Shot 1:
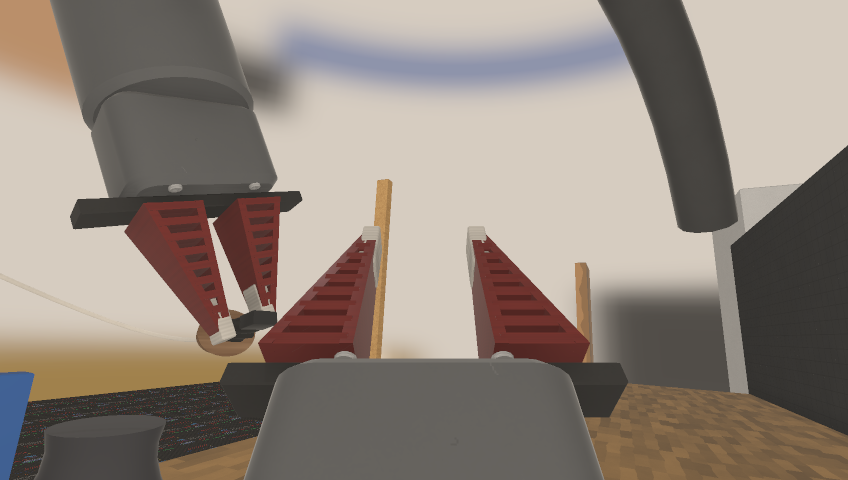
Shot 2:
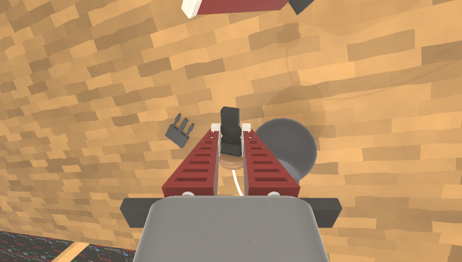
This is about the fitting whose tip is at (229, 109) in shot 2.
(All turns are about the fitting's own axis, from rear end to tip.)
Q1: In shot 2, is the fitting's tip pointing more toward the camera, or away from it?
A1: Toward
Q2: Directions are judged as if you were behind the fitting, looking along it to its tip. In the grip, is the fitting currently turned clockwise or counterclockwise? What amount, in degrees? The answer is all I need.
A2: Counterclockwise, 19°
